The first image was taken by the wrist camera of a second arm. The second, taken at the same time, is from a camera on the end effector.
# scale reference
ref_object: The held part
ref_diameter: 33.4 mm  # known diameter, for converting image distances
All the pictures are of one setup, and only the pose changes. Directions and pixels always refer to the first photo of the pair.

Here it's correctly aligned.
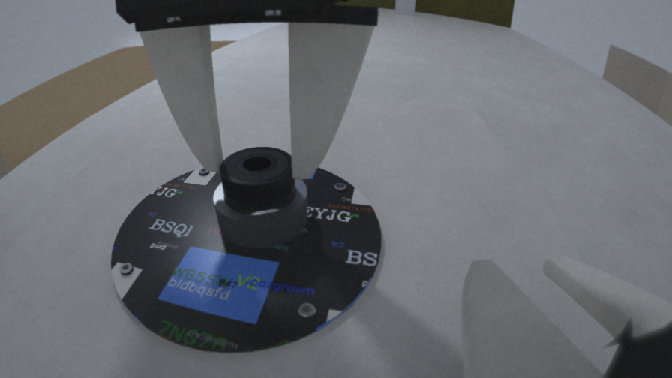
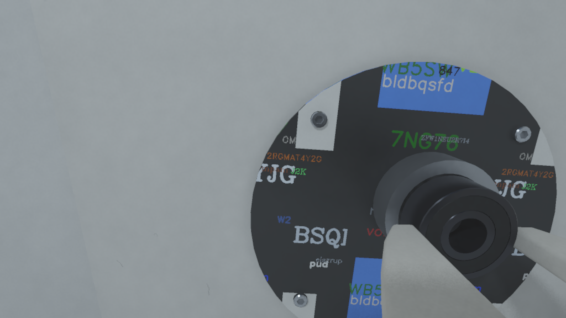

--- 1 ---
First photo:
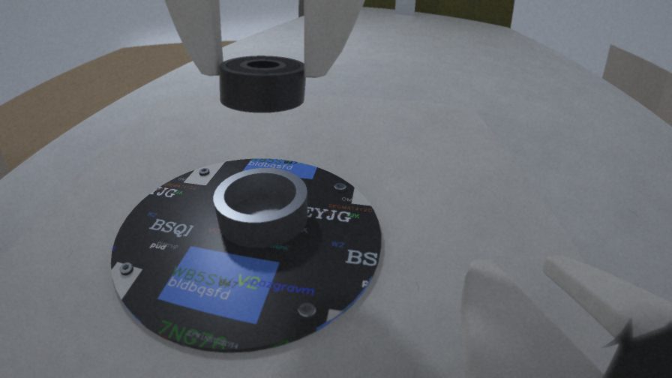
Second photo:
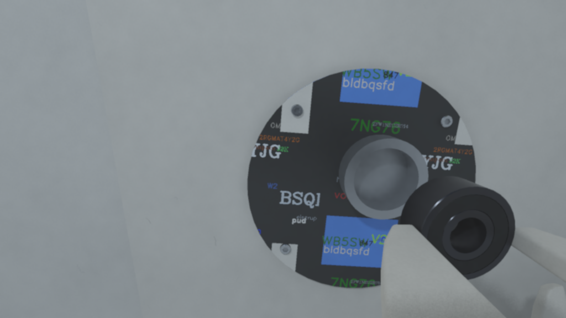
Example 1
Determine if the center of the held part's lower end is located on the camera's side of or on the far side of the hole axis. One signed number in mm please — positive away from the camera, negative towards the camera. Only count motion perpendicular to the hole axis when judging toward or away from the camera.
-2.7
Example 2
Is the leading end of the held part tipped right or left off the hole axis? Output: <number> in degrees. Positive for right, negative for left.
-4
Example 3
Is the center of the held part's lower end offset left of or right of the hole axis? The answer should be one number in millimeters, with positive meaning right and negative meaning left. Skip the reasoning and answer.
4.2

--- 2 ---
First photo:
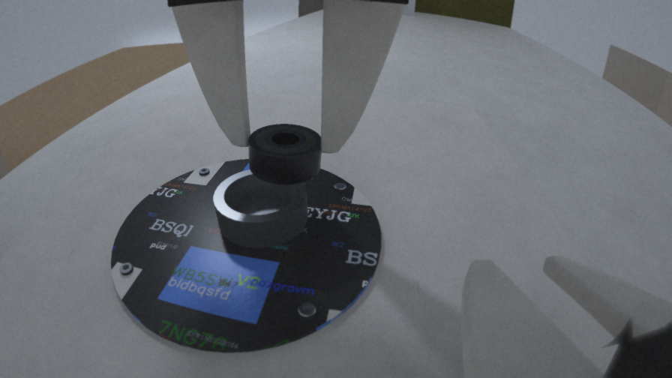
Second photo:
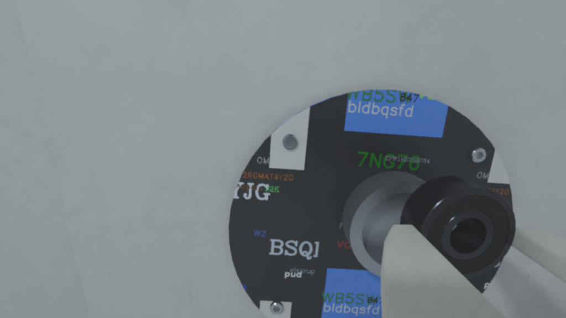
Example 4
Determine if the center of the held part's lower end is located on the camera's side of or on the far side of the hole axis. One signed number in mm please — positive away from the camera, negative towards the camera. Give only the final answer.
7.0
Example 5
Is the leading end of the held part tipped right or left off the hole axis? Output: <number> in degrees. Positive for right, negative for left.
-3
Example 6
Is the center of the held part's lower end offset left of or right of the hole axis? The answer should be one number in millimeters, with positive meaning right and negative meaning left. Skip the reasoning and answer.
12.6
